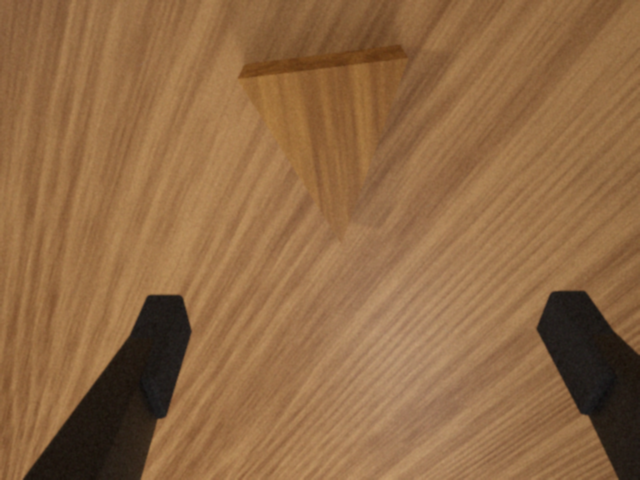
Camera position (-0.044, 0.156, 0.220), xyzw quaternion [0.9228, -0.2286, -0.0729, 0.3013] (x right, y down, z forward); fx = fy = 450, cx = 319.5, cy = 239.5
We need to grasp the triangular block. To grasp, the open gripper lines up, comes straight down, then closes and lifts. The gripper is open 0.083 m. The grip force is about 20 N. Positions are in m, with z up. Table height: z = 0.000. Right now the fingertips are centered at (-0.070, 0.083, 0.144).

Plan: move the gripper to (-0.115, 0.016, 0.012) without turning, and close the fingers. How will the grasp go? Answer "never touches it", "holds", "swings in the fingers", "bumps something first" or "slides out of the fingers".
never touches it

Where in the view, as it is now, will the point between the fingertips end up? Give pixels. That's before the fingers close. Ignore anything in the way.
(323, 246)
